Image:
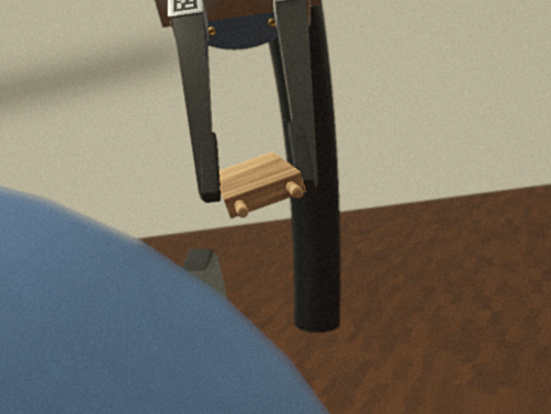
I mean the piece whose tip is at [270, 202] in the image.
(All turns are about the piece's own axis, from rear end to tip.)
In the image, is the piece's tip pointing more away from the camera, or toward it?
Toward

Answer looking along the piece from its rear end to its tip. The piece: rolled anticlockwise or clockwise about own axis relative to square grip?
Clockwise

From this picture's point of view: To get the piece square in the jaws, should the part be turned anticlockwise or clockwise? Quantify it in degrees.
Clockwise, 11.5°

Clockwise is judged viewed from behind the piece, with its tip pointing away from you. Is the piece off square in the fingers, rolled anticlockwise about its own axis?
No

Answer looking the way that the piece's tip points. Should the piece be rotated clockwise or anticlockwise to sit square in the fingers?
Anticlockwise
